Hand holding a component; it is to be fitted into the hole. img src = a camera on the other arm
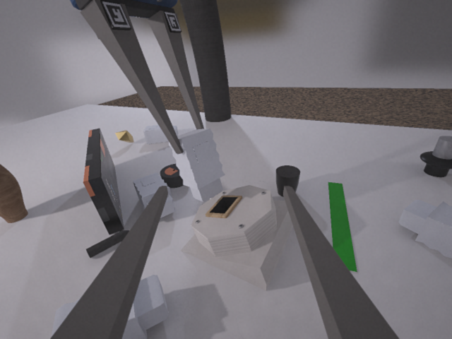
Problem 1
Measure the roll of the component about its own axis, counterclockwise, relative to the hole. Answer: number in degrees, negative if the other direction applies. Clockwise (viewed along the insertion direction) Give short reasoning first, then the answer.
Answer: Across its tip, its midline runs from [199, 200] to [217, 190]
Matched to the hole, that would run from [202, 201] to [215, 189]
So it's rolled about 19° clockwise
Answer: -19

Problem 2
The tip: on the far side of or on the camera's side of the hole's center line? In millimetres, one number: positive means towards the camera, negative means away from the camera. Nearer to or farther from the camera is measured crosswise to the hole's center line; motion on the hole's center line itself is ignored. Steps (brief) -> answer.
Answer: Tip at [208, 195], hole at [223, 204]
Gap along the axis ≈ 11.8 mm
Pushed straight in, it lands at [212, 204]
Its miss has a component of 5.1 px away from the camera
Scale that way ≈ 0.43 px/mm
Offset = 5.1 / 0.43 = 11.9 mm
Answer: -11.9

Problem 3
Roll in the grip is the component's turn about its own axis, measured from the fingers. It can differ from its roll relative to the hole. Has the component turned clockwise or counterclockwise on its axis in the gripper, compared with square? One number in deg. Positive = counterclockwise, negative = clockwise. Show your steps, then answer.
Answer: Across its tip, its midline runs from [199, 200] to [217, 190]
Square in the fingers, that would run from [203, 201] to [214, 189]
So it's rolled about 25° clockwise
Answer: -25

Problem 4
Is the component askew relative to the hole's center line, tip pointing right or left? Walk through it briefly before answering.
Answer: Tip at [208, 195]
50 mm back along its center line: [195, 152]
If it were straight, that would be at [191, 154]
The difference has a component of 3.9 px right
At about 0.99 px/mm, that's 3.9 / 0.99 = 3.9 mm
Its back end leans asin(3.9 / 50) = 4° that way, so its tip points left
Answer: Left

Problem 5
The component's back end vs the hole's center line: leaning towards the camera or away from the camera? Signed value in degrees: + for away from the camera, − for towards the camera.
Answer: 2
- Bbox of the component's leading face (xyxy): [195, 188, 222, 202]
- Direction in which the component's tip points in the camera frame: [0.26, 0.91, 0.31]
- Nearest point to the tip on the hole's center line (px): [220, 195]
